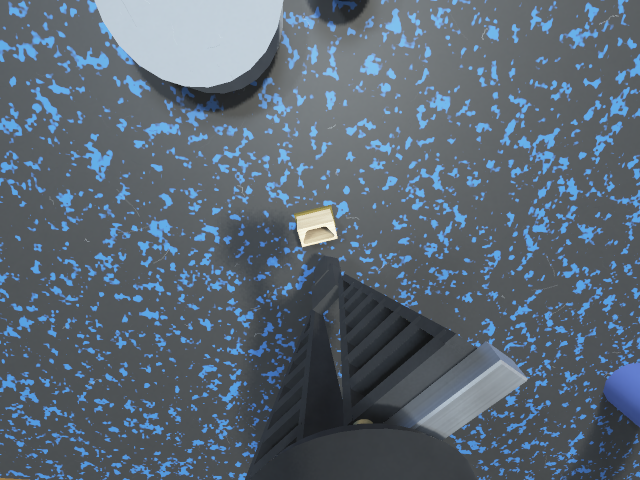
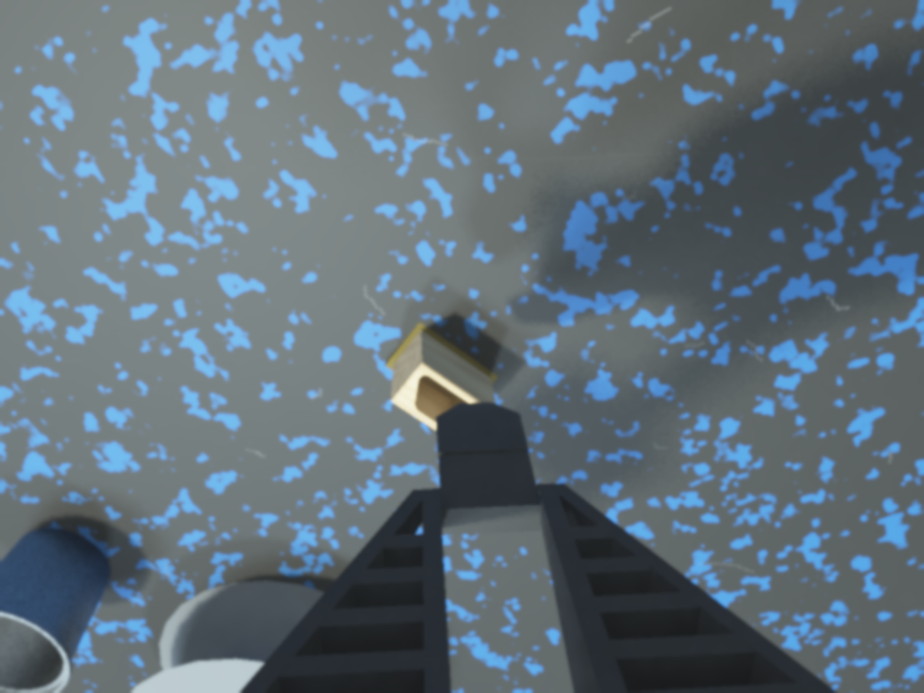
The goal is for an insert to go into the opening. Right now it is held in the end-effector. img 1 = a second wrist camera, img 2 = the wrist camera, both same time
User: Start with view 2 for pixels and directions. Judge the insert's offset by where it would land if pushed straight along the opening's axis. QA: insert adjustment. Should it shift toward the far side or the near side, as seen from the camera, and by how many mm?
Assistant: Far side, 6.7 mm

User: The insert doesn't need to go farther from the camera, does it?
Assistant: Yes, it does.

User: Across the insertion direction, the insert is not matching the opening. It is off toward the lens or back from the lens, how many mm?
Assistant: Toward the lens, 6.7 mm.

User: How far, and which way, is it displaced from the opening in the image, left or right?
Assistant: 7.0 mm right

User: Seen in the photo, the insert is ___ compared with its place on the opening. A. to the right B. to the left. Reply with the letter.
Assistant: A

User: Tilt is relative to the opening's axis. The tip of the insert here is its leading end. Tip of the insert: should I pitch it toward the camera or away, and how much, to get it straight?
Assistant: Away, 3°

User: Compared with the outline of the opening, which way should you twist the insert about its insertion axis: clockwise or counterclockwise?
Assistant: Twist it clockwise.
